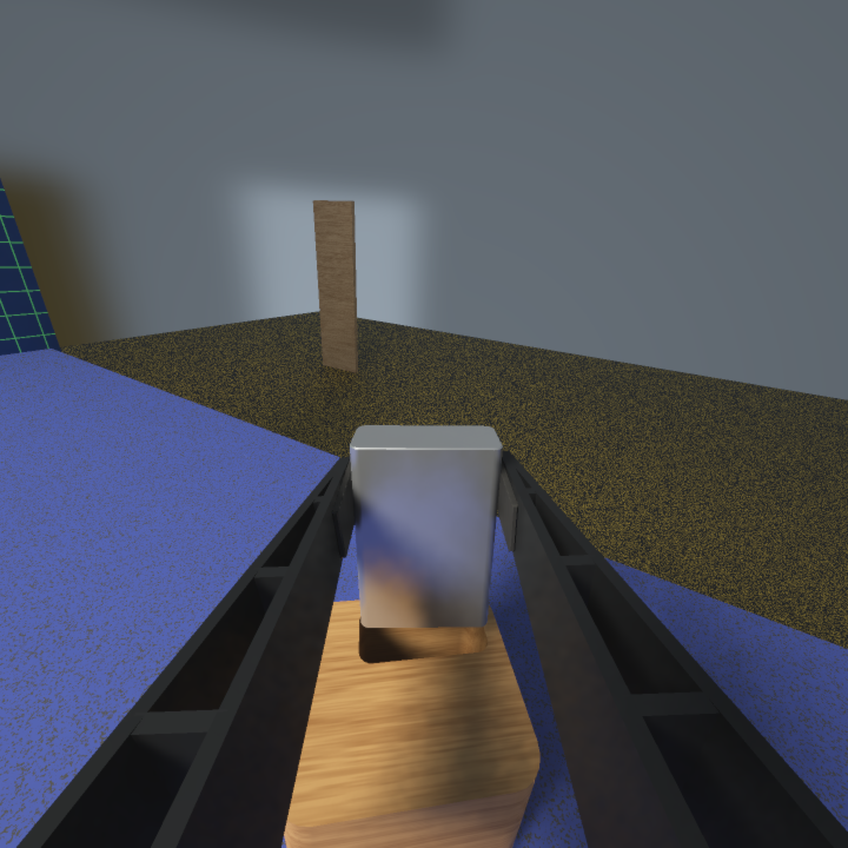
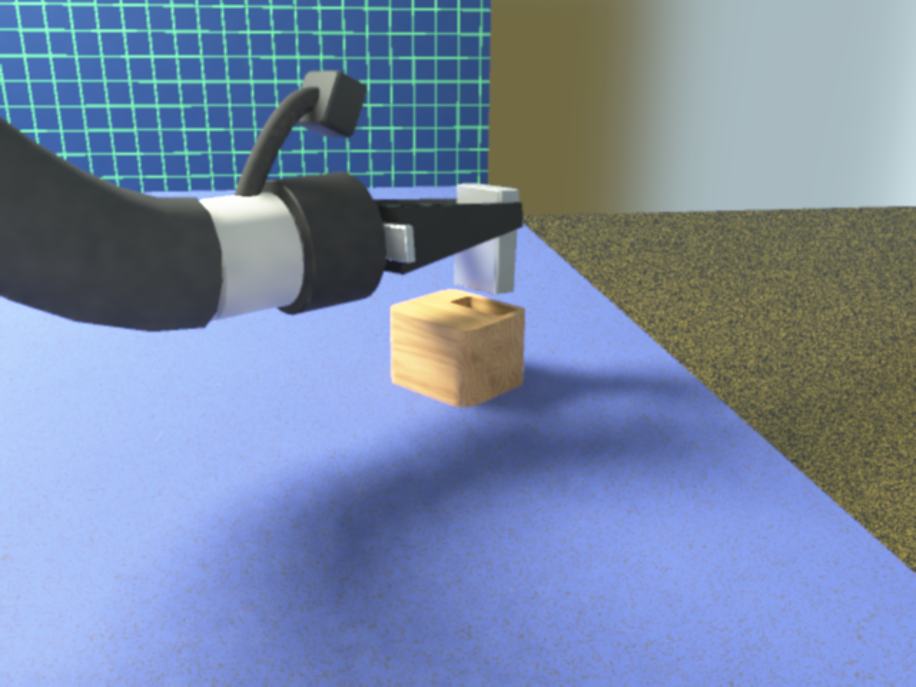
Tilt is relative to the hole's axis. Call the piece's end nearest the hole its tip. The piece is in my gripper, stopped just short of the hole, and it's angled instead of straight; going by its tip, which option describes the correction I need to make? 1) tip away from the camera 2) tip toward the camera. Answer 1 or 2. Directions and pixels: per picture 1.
1
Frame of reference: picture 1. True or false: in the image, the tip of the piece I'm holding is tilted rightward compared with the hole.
True
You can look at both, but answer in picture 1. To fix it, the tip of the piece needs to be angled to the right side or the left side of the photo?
It needs to be angled to the left side.
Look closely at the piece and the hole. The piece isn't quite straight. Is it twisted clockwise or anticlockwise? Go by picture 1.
clockwise
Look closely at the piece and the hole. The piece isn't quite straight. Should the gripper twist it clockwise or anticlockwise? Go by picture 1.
anticlockwise
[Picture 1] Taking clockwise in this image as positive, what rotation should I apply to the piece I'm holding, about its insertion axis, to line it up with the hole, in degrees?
-7.6°
